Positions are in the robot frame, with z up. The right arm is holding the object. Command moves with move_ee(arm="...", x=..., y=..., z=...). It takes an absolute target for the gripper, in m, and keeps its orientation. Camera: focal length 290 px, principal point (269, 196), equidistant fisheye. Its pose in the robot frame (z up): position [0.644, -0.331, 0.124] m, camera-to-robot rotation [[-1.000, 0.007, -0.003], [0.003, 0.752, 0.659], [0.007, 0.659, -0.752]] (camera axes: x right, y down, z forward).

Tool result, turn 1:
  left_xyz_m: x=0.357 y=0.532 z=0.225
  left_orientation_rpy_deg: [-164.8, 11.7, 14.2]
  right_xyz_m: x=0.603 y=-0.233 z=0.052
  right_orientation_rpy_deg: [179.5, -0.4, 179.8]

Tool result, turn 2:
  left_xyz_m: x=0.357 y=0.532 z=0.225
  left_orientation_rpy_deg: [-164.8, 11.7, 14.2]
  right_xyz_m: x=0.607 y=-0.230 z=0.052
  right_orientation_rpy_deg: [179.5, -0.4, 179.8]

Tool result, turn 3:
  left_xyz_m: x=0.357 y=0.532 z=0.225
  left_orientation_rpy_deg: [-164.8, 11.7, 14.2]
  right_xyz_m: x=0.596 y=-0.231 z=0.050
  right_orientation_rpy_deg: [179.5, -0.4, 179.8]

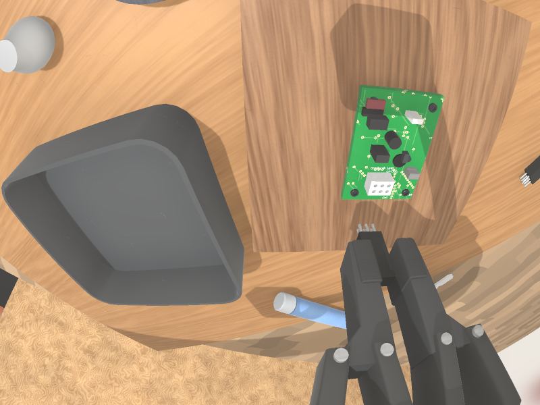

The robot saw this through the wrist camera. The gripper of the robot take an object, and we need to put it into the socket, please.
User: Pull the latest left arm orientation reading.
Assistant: [-164.8, 11.7, 14.2]
